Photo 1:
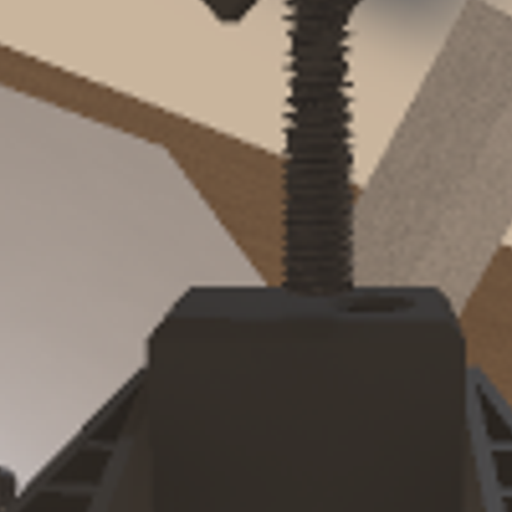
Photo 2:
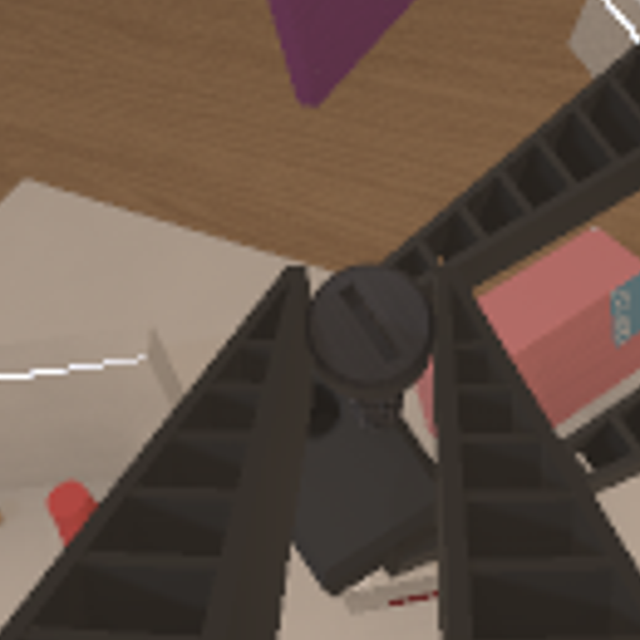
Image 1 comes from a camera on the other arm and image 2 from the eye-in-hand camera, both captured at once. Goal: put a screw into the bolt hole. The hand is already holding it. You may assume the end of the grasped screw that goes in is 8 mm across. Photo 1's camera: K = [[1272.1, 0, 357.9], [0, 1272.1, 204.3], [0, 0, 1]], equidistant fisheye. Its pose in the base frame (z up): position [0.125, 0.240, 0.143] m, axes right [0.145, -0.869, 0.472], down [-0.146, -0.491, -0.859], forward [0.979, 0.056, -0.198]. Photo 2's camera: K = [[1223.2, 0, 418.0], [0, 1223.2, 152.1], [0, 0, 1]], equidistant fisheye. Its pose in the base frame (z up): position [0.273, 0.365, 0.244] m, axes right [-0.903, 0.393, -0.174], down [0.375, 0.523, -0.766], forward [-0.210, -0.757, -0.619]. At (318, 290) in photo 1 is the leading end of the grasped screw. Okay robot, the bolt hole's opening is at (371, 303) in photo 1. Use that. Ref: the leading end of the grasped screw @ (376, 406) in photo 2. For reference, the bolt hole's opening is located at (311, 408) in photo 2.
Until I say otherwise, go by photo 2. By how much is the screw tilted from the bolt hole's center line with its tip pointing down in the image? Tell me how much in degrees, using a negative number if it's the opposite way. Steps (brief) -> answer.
Tip at (376, 406)
30 mm back along its center line: (372, 353)
If it were straight, that would be at (368, 357)
The difference has a component of 3.1 px up in the image
At about 7.73 px/mm, that's 3.1 / 7.73 = 0.4 mm
Its rear end leans asin(0.4 / 30) = 1° that way, so its tip points down in the image
So: 1
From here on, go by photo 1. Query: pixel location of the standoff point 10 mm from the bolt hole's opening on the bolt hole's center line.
(371, 215)
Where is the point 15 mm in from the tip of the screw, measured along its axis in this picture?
(318, 149)
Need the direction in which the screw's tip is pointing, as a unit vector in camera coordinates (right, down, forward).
[0.00, 0.99, 0.12]
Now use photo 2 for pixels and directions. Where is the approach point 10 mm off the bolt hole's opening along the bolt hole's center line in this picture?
(305, 393)
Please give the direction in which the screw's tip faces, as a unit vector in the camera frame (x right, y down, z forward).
[-0.01, 0.41, 0.91]
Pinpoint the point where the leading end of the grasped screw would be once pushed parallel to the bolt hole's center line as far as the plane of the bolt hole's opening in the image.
(377, 410)
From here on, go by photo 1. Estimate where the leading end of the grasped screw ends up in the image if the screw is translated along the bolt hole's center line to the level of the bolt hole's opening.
(318, 317)
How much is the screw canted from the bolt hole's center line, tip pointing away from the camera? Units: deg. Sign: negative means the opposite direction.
1
